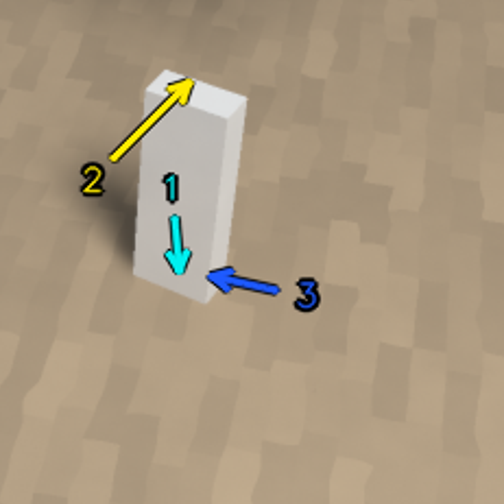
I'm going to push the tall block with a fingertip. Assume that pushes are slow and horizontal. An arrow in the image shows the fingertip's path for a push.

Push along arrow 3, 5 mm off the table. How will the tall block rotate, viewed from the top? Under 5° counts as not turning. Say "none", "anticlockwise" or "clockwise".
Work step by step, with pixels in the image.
The push goes from (275, 290) to (212, 276).
In the image, it goes mostly left.
The center of mass is at (186, 191). Projected to the push's height, it's at (179, 268).
The push's line passes through the center of mass.
Pushing left, through the center of mass, slides it with almost no turn.
Answer: none
